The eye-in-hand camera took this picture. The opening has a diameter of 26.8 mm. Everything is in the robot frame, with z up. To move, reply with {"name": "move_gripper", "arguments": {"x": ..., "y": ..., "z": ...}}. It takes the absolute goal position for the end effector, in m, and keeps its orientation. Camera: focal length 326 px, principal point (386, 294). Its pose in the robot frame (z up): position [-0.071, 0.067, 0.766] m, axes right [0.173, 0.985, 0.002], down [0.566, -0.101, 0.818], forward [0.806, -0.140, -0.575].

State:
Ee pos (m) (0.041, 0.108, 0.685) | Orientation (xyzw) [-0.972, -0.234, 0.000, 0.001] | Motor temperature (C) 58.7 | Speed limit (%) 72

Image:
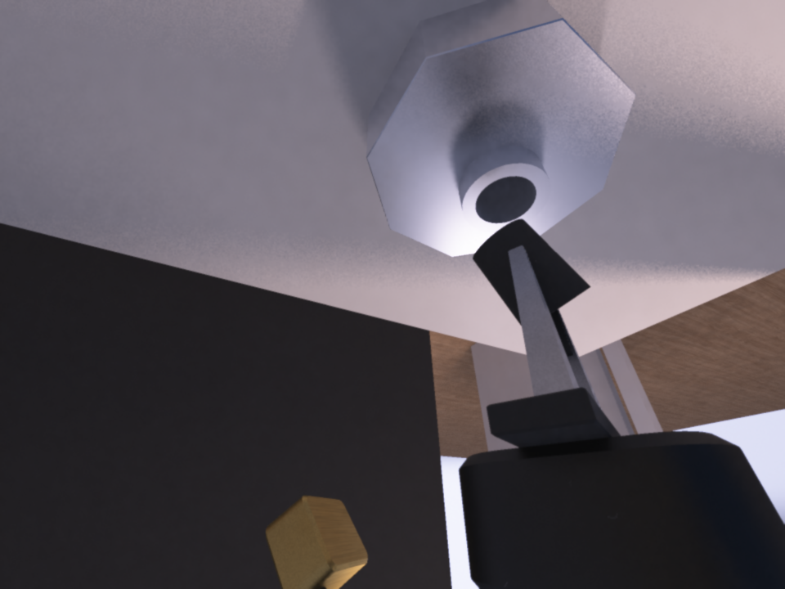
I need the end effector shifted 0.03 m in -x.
{"name": "move_gripper", "arguments": {"x": 0.011, "y": 0.108, "z": 0.685}}

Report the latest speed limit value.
72%
